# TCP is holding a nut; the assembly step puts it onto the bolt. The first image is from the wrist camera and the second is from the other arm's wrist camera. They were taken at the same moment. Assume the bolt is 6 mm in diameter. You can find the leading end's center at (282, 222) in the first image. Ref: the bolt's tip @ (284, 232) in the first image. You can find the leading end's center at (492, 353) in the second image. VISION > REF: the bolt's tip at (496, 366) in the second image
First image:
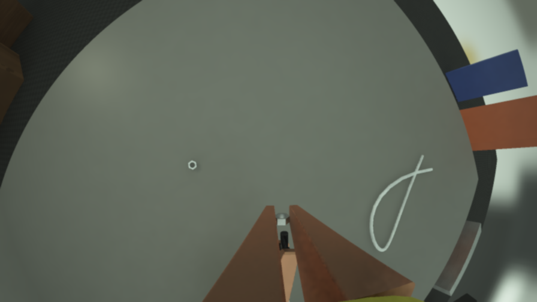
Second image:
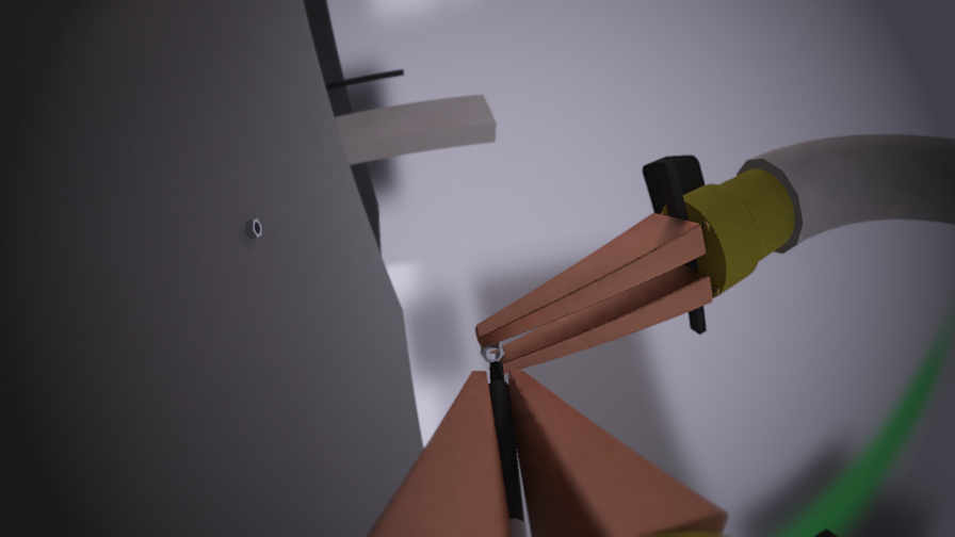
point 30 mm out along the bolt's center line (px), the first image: (283, 194)
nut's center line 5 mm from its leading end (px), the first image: (281, 216)
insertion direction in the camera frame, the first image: [0.04, 0.99, 0.14]
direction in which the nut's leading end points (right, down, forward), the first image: [0.04, 0.99, 0.14]
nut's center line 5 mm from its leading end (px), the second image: (492, 347)
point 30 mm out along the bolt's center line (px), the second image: (493, 332)
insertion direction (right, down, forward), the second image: [0.00, 0.33, -0.94]
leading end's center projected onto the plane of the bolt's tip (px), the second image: (493, 364)
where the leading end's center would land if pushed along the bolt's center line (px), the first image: (282, 232)
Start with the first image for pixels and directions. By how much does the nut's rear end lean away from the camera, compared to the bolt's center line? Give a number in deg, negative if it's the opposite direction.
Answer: 0
